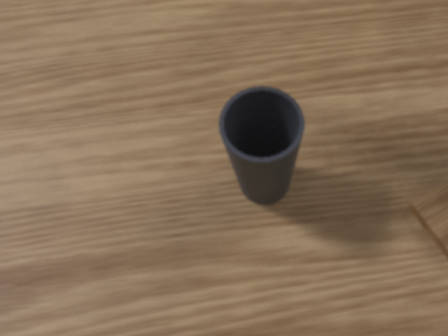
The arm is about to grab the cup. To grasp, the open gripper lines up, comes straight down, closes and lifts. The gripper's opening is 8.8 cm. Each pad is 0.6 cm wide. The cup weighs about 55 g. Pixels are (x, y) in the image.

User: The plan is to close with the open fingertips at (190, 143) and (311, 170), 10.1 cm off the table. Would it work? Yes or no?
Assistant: No
